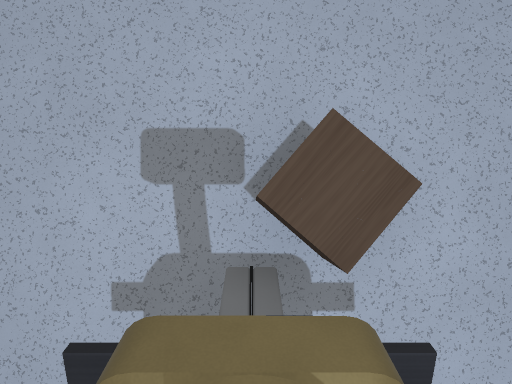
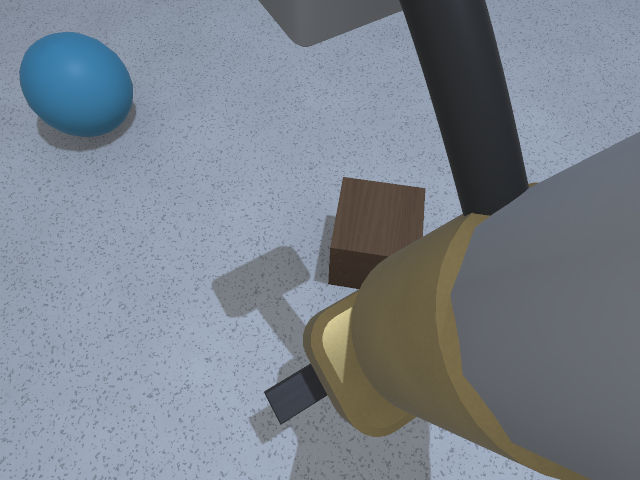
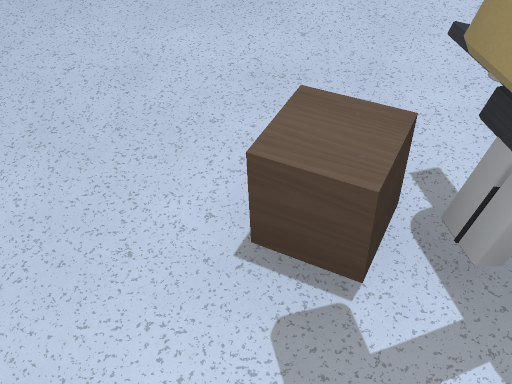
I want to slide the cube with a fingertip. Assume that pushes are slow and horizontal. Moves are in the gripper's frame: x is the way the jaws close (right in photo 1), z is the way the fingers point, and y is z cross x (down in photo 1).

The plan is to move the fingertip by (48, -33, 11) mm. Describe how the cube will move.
It slides, and turns counterclockwise by about 45° (seen from above).
